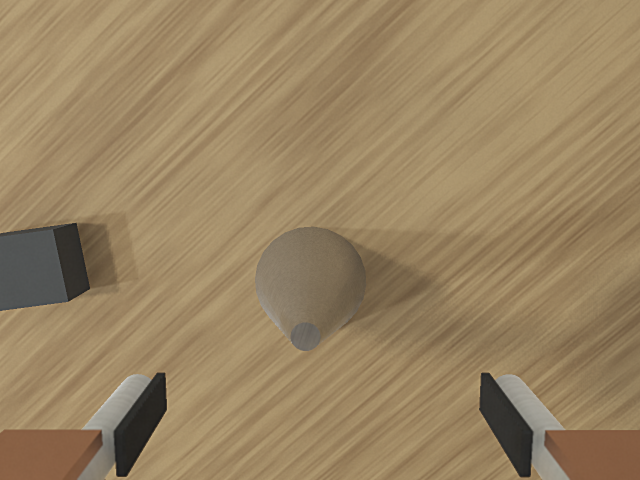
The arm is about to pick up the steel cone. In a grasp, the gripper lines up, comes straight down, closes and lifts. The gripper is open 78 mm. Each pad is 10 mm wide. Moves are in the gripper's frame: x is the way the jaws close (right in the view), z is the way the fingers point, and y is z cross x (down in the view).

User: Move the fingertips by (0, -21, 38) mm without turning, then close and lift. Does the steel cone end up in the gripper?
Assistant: No

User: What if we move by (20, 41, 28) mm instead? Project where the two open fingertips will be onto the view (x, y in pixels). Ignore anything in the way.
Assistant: (261, 477) and (513, 478)
